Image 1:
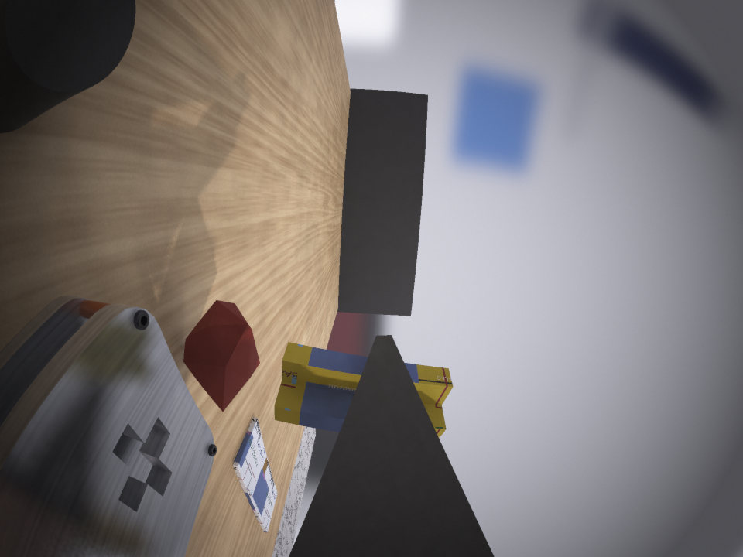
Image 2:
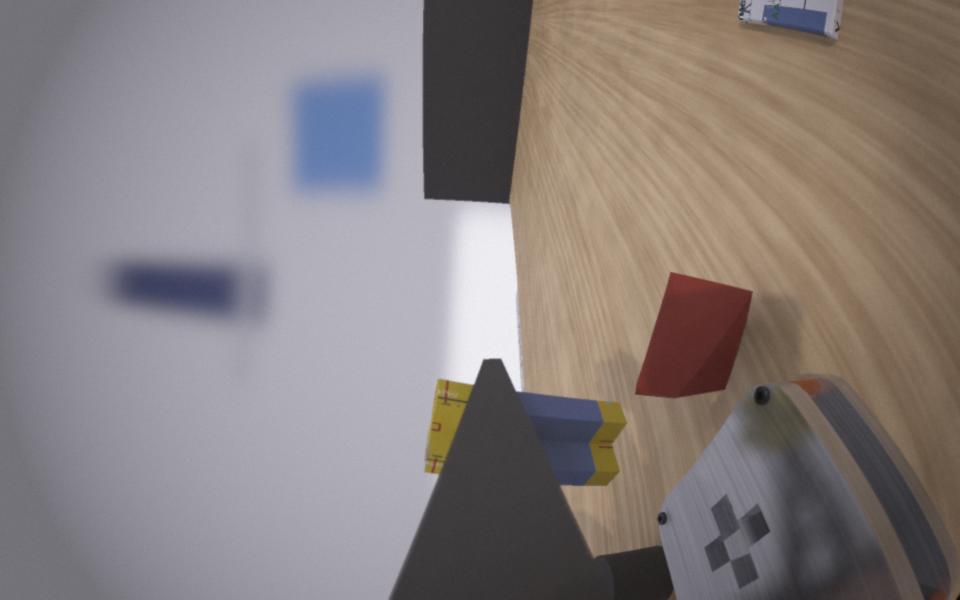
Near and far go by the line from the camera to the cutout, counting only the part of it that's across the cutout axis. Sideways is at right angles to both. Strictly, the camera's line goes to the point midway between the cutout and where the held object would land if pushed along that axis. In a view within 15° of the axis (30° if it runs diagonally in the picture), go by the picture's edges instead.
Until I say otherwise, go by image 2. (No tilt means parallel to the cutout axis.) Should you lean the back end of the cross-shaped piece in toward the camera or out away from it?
away
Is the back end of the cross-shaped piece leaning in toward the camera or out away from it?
toward
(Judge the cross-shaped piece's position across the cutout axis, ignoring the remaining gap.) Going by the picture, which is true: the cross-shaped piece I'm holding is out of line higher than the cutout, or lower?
higher
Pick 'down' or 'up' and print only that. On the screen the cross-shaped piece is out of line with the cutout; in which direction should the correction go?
down
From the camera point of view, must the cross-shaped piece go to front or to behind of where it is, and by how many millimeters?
To front, 15 mm
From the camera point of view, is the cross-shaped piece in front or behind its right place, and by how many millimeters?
Behind, 15 mm
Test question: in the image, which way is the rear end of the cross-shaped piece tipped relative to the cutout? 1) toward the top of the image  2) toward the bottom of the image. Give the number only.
1
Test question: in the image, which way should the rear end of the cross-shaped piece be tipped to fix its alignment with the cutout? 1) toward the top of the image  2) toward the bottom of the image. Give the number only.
2
